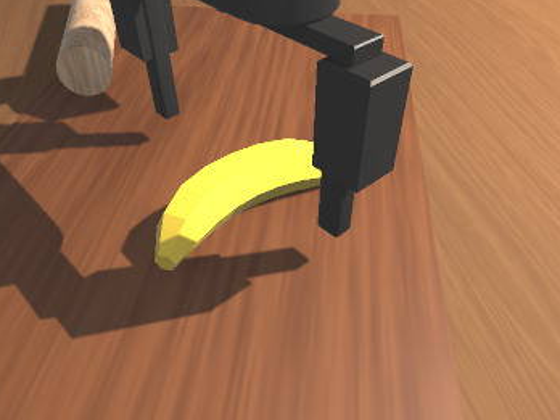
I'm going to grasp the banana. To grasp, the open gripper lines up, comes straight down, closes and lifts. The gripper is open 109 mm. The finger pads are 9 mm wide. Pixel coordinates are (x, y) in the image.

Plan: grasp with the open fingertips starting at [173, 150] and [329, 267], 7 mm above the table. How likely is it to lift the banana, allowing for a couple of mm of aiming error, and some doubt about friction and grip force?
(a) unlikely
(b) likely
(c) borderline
b
